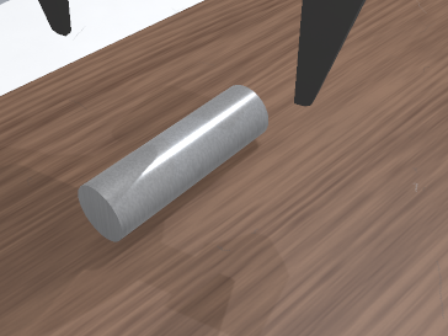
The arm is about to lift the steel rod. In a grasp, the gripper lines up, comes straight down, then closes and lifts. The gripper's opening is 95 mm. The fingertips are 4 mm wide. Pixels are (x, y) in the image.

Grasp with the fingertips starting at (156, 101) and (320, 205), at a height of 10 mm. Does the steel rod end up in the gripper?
Yes.
